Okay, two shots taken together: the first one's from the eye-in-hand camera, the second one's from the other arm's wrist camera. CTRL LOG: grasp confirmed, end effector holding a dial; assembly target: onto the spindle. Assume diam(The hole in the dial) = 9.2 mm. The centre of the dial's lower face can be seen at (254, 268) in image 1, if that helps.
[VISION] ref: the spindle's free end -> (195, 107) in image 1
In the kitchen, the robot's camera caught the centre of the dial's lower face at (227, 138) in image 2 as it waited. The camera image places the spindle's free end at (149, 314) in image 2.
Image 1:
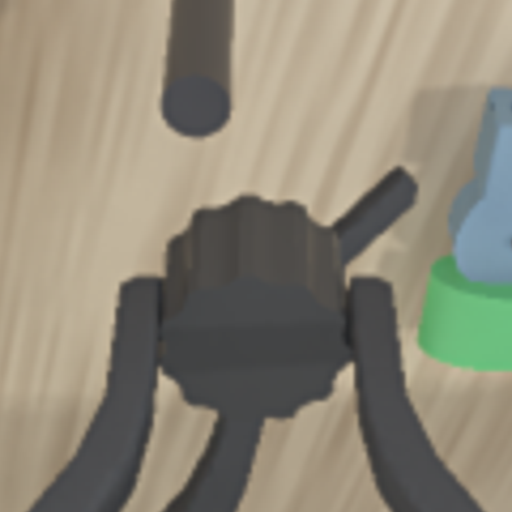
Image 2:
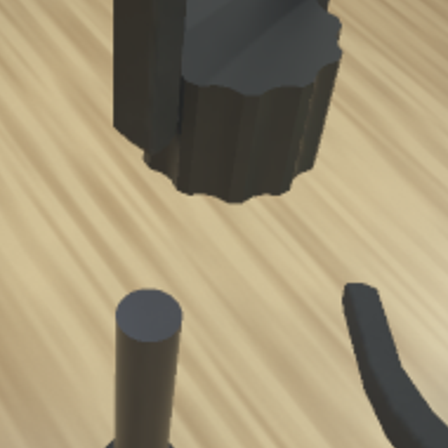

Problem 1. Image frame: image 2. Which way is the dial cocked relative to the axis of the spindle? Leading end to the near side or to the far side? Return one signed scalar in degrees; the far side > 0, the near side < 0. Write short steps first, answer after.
Leading end at (227, 138)
10 mm back along its center line: (237, 61)
If it were straight, that would be at (237, 61)
The difference has a component of 0.3 px to the far side
At about 6.29 px/mm, that's 0.3 / 6.29 = 0.0 mm
Its rear end leans asin(0.0 / 10) = 0° that way
=> 0

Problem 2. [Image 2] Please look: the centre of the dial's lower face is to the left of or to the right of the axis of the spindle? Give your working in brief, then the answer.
Leading end at (227, 138), spindle at (149, 314)
Gap along the axis ≈ 28.1 mm
Pushed straight on, it lands at (204, 298)
Its miss has a component of 53.8 px right
Scale that way ≈ 7.54 px/mm
Offset = 53.8 / 7.54 = 7.1 mm
=> Right

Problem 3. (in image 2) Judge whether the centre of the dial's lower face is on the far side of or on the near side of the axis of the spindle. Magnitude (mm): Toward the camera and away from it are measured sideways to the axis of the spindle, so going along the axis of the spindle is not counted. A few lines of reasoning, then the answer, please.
Image 2: leading end at (227, 138), spindle at (149, 314)
Image 1: leading end at (254, 268), spindle at (195, 107)
Let g be the gap along the axis, d the offset away from image 2's camera, and s the offset to the right in image 2
s ≈ 7.1 mm
In image 2 it looks 19.6 mm out along the axis: 0.6 g + 0.8 d - 0.04 s = 19.6
In image 1 it looks 16.6 mm out along the axis: 0.51 g - 0.59 d + 0.63 s = 16.6
Solving: g = 28.1 mm, d = 3.8 mm
=> 3.8 mm to the far side
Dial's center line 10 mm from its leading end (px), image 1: (254, 328)
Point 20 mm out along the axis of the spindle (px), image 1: (189, 200)
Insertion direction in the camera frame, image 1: [0.00, -0.66, 0.75]
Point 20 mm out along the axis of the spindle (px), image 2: (155, 208)
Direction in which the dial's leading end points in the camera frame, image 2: [-0.03, 0.59, 0.80]
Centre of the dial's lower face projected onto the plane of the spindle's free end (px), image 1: (254, 131)
